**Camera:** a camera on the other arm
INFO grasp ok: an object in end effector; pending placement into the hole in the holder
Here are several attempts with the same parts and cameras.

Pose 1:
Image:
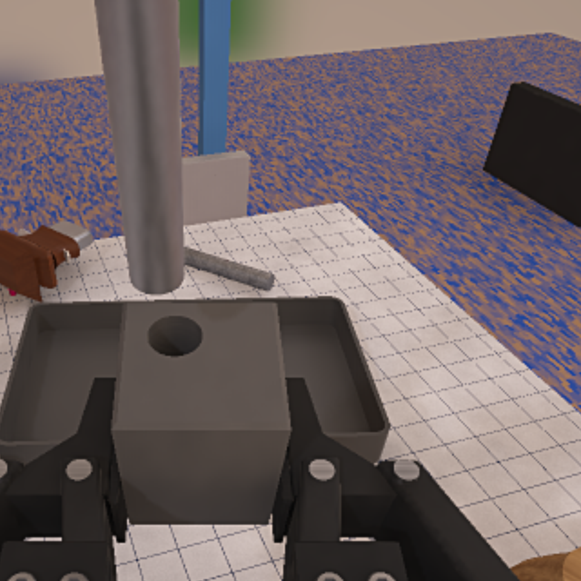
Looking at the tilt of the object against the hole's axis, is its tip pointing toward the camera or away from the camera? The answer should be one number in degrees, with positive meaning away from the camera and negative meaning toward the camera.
2

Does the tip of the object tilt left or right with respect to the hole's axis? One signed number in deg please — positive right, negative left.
1

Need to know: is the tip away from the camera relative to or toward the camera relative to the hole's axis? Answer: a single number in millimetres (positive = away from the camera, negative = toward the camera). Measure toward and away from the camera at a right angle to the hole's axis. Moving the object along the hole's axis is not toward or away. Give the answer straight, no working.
-4
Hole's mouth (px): (174, 335)

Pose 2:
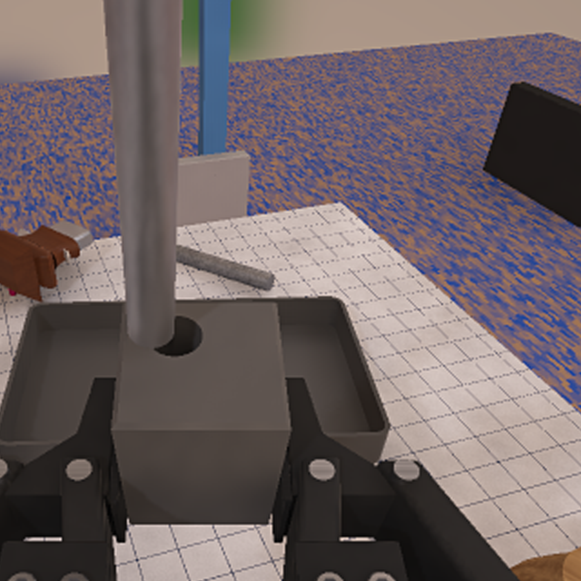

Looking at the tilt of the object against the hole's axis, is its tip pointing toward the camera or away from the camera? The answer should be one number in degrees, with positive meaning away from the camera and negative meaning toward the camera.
3

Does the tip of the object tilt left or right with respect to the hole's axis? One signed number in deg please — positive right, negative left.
-2

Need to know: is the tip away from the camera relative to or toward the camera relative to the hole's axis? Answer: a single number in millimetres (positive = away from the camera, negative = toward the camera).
1
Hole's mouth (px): (174, 335)

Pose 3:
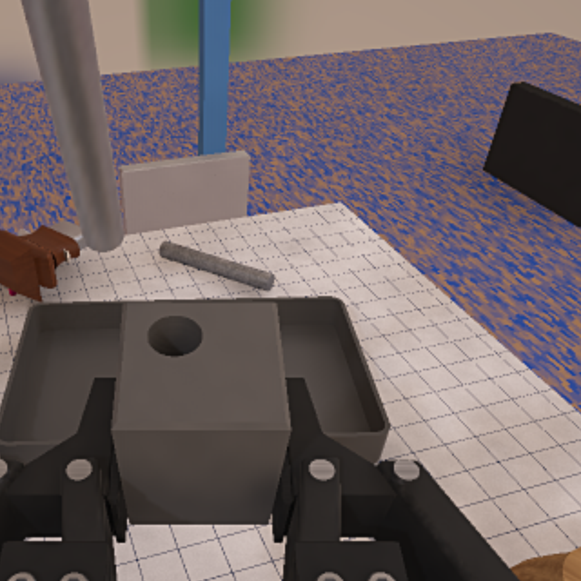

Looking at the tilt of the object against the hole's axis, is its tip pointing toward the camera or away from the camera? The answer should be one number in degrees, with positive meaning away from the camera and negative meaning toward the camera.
16

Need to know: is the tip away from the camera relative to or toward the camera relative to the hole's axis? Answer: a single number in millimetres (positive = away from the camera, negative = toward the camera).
28
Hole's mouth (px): (174, 335)

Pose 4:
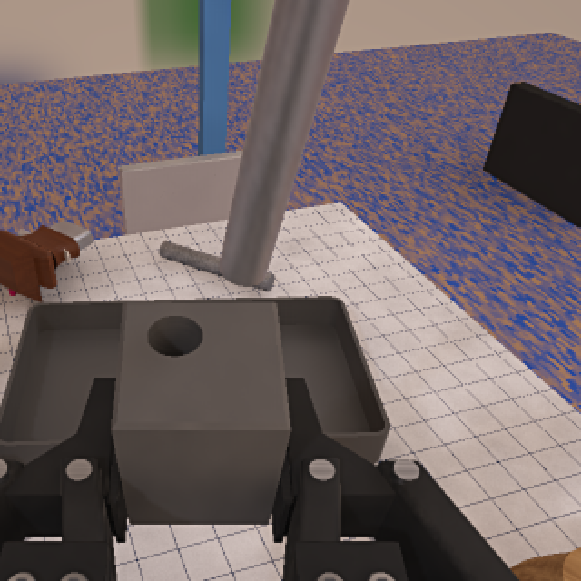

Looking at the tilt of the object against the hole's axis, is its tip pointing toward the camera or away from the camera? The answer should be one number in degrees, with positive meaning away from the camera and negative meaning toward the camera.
2

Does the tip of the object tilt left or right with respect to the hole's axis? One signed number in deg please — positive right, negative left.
-7

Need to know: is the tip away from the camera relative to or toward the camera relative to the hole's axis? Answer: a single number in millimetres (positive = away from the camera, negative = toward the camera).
6
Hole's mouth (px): (174, 335)

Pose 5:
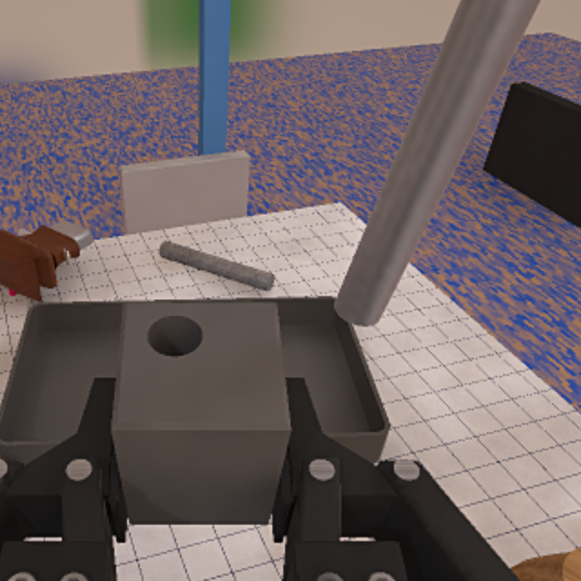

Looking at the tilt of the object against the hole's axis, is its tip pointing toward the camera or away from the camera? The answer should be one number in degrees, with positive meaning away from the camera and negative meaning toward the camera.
-7

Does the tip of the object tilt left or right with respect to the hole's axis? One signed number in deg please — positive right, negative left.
-8

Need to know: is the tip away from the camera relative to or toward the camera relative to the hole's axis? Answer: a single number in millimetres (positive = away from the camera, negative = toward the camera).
6
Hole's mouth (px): (174, 335)
